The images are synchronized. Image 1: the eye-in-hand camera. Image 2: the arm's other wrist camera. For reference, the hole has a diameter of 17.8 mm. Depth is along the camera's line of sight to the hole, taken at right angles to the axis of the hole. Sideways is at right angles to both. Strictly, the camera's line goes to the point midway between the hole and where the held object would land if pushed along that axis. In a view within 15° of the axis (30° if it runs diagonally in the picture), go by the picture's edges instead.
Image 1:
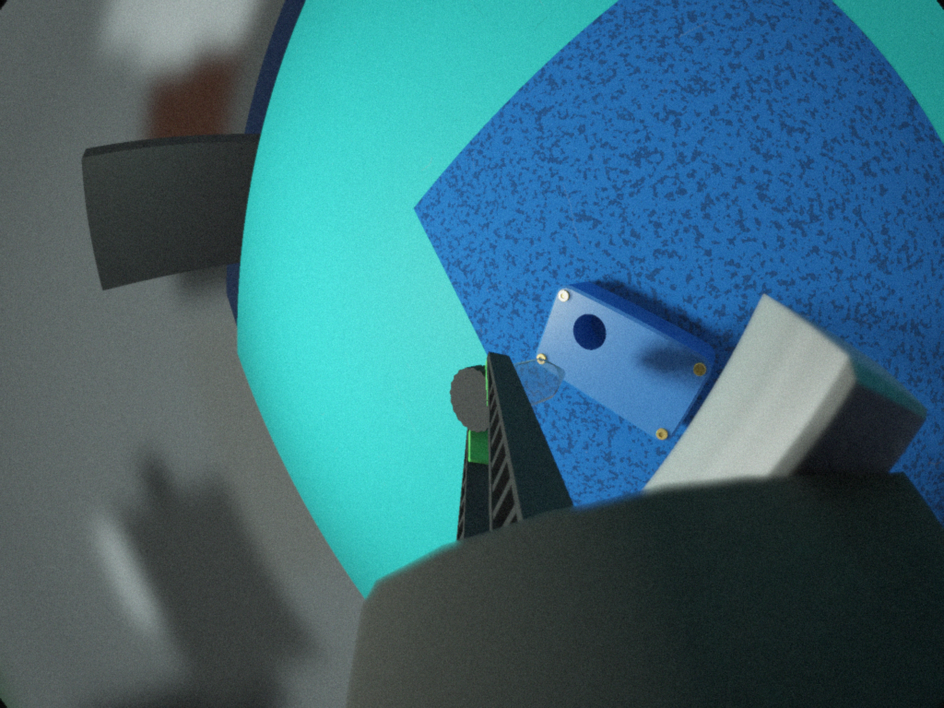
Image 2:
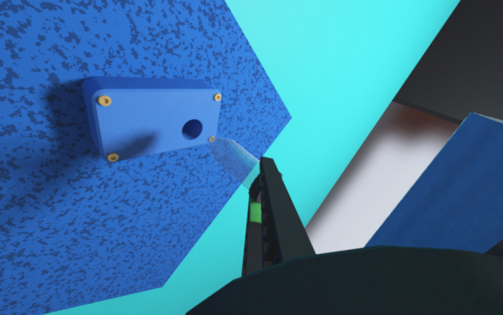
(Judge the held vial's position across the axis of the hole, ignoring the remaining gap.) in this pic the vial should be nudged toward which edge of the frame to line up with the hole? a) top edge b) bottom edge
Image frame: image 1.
a
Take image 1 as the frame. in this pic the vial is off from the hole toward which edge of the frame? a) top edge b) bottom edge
b
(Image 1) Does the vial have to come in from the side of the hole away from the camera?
Yes
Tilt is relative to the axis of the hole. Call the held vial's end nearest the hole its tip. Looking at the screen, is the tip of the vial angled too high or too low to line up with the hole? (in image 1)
Too low
